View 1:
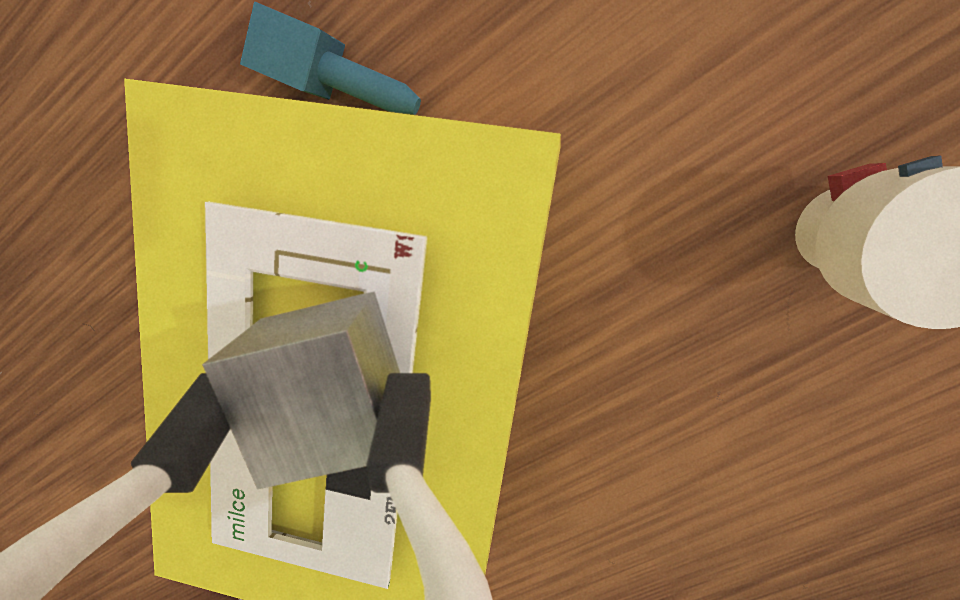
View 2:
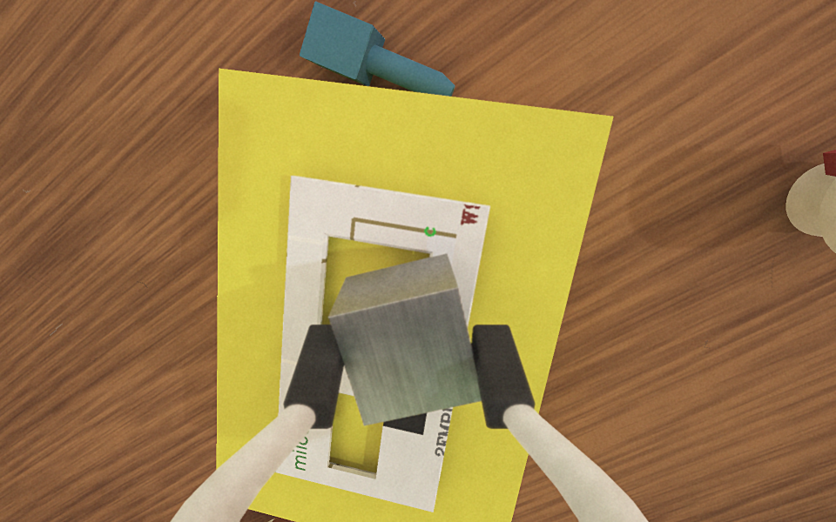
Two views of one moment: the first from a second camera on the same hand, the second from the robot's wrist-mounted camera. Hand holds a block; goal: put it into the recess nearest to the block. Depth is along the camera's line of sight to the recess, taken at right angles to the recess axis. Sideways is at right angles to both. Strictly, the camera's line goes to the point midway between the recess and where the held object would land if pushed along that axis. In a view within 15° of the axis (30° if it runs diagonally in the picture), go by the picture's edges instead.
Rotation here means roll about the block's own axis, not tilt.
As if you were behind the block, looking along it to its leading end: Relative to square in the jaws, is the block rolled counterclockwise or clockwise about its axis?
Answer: Counterclockwise
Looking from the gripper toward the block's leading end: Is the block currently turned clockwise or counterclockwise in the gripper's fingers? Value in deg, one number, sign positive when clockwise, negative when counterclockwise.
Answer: -14
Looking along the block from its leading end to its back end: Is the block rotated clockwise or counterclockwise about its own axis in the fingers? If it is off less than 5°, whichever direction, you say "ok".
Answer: Clockwise
